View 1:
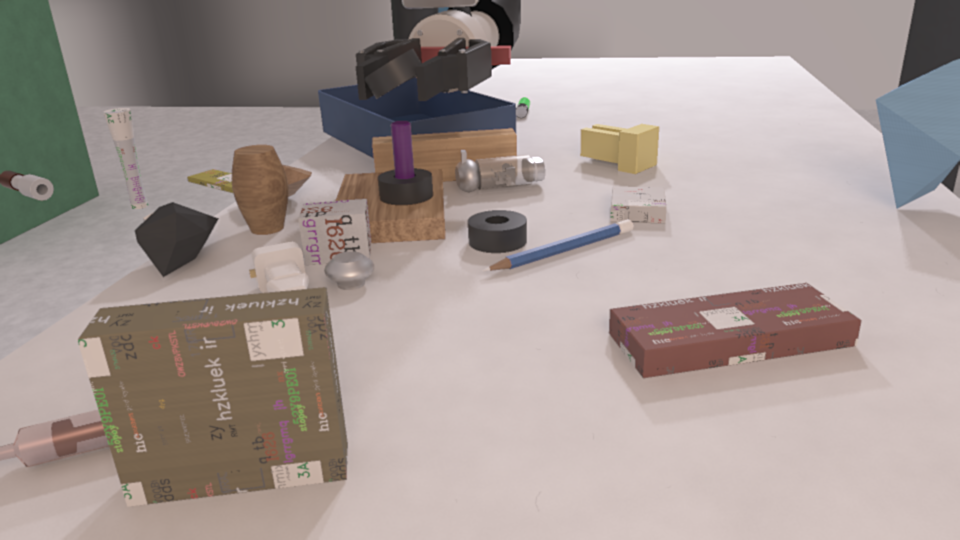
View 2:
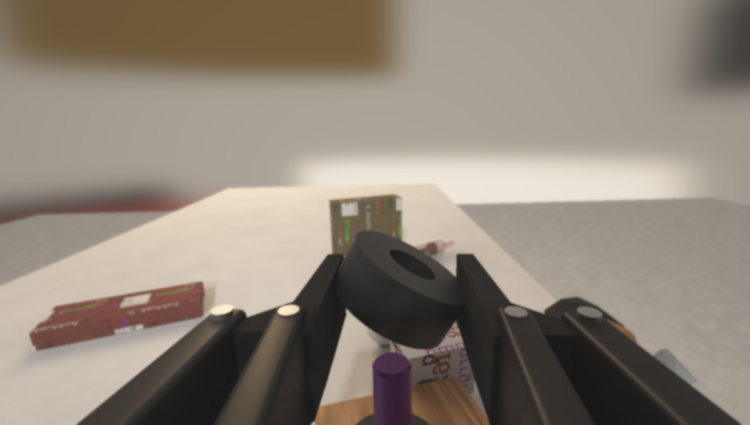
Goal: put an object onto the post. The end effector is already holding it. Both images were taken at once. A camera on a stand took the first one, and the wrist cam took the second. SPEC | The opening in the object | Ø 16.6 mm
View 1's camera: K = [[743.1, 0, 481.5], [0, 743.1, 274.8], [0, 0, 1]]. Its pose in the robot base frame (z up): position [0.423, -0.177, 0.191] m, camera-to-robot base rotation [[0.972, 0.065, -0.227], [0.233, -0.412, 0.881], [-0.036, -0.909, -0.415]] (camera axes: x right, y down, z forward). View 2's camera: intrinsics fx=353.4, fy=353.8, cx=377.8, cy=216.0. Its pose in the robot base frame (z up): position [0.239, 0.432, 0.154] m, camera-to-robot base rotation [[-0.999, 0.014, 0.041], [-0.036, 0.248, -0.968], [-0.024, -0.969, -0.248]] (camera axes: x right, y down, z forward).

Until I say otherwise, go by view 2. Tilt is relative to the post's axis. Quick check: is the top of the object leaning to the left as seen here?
No.
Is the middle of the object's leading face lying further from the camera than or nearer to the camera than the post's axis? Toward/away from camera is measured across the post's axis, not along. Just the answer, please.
nearer
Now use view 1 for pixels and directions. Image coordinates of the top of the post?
(400, 122)
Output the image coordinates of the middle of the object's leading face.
(400, 84)
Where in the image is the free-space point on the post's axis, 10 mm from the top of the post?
(399, 108)
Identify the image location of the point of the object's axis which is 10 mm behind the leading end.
(393, 71)
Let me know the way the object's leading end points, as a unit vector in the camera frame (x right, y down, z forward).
[0.50, 0.82, 0.26]
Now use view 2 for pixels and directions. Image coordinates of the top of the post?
(391, 362)
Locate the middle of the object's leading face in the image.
(388, 305)
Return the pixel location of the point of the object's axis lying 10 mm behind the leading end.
(403, 280)
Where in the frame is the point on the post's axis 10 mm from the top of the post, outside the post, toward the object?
(391, 338)
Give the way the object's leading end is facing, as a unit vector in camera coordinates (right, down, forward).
[-0.46, 0.86, 0.23]
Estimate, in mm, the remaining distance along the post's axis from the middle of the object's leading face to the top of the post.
25.9 mm
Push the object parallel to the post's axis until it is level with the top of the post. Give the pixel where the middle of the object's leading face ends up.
(389, 373)
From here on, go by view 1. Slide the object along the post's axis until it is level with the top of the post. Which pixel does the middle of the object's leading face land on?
(403, 120)
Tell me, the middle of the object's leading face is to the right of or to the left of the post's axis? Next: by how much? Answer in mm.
2.5 mm right
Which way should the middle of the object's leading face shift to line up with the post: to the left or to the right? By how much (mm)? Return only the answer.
2.5 mm left
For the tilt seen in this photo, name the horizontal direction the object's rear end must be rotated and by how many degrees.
Right, 27°
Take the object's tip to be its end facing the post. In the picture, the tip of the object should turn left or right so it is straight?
left
